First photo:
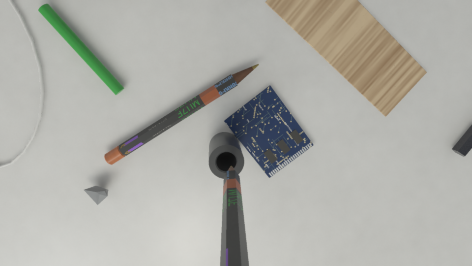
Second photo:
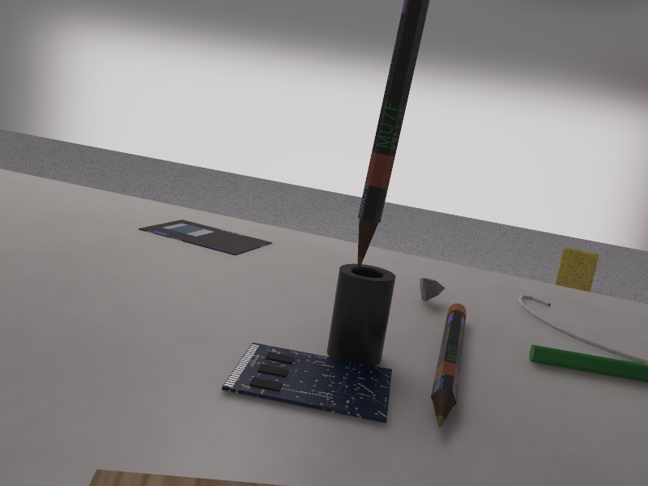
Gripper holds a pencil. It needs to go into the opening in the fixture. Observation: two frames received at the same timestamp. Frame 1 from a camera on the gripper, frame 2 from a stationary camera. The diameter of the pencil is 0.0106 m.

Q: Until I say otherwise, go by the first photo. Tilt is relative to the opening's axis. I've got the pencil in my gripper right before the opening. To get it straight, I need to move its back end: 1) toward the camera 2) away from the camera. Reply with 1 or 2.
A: 2
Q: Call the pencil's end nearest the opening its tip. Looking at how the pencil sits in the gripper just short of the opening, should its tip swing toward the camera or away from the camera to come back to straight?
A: Its tip should swing 2° toward the camera.
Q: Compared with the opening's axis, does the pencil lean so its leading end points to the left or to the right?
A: right
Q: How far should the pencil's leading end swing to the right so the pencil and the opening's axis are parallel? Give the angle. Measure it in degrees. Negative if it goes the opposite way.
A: -3
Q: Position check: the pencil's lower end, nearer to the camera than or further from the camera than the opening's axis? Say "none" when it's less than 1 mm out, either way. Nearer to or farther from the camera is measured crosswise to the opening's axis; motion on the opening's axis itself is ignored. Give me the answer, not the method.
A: further
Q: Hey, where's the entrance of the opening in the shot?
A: x=226, y=162
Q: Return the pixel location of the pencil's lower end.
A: x=231, y=166
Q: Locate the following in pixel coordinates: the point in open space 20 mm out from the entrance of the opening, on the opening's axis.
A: x=227, y=171
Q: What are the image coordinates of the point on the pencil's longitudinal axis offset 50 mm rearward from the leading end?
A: x=232, y=192
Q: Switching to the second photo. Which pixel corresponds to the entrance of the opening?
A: x=367, y=272
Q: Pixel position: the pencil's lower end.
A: x=358, y=268
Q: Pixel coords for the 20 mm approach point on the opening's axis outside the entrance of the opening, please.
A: x=374, y=230
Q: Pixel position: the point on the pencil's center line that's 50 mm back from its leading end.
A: x=381, y=162
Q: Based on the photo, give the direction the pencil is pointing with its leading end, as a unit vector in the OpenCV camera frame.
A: [-0.19, 0.96, 0.21]
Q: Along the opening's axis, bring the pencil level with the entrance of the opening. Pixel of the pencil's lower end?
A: x=358, y=271
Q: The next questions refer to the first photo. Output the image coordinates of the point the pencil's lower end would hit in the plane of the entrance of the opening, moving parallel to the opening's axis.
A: x=231, y=165
